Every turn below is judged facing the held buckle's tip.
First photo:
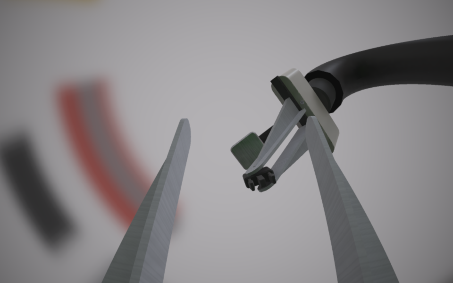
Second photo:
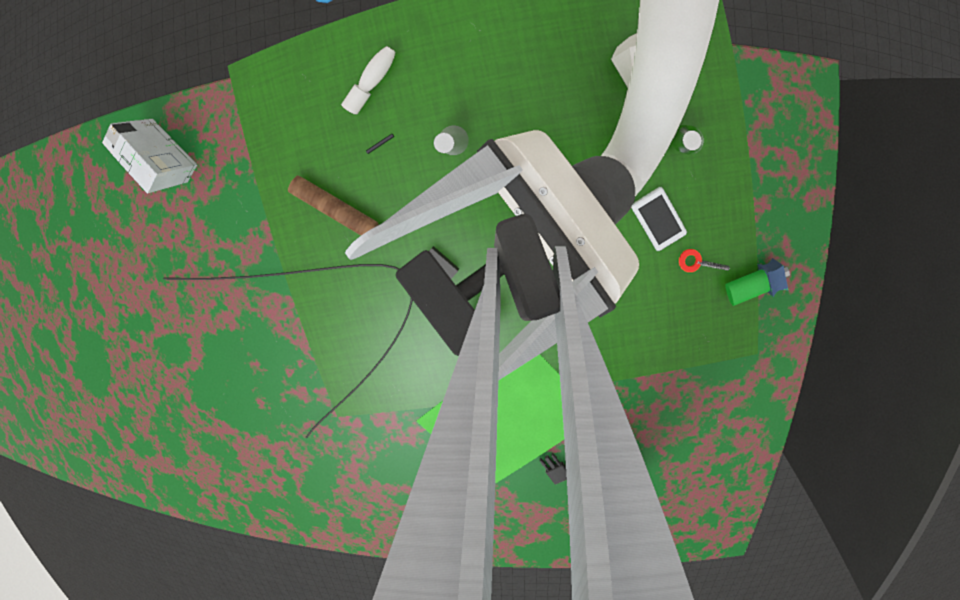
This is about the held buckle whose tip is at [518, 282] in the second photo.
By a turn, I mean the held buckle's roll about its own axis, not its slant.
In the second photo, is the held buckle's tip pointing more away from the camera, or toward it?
away
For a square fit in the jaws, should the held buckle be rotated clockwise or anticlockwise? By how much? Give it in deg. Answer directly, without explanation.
anticlockwise, 19 degrees
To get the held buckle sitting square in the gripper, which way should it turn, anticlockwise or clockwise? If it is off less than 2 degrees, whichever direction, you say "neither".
anticlockwise
